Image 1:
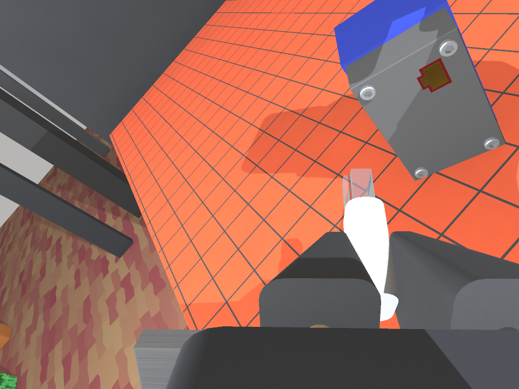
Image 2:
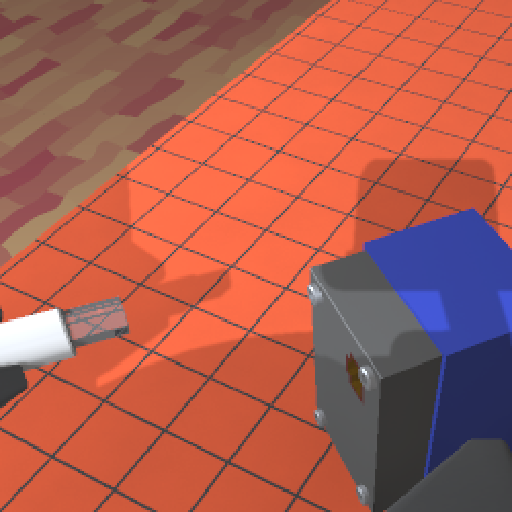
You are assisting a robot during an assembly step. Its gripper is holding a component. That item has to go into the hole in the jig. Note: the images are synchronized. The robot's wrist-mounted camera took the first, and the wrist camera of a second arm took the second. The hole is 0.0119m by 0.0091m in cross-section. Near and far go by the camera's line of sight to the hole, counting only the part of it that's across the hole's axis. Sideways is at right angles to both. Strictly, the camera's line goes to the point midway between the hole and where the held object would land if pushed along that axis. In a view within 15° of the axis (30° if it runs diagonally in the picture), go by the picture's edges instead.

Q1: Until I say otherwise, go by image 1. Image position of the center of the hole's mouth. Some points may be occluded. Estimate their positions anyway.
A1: [435, 75]
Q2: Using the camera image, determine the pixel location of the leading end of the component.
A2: [359, 180]
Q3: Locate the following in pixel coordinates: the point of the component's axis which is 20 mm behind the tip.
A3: [364, 226]
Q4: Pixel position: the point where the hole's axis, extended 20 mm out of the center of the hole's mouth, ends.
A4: [449, 104]
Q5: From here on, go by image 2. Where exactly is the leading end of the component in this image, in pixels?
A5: [125, 317]
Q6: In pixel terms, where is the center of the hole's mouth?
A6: [356, 378]
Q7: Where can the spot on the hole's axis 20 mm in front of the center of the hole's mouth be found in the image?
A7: [290, 402]
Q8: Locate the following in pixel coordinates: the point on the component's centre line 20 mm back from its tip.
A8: [49, 337]
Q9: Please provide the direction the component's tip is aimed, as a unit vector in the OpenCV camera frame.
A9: [0.92, -0.29, 0.28]
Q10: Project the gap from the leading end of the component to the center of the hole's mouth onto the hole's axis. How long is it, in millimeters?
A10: 52.9 mm
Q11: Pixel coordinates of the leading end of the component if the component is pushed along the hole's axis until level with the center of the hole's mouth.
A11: [305, 260]
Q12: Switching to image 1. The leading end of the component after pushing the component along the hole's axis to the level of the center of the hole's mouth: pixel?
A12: [343, 91]
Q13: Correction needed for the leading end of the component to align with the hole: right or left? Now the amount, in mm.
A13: Right, 36.7 mm
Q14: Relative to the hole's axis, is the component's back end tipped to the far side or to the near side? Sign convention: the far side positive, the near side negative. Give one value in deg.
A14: -1
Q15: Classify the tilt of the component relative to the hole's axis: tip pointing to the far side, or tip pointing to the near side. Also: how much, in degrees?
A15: Far side, 1°
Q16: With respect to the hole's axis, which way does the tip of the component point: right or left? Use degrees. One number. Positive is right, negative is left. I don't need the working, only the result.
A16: 2
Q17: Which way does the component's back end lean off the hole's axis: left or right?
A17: Left
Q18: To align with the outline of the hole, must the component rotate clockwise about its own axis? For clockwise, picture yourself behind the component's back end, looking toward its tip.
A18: No
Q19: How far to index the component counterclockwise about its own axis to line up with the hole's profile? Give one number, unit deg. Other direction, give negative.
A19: 34
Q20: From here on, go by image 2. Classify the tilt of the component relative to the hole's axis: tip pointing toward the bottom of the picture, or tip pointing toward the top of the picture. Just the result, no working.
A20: Down
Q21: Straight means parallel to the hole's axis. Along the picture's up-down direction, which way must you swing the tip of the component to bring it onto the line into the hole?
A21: Upward
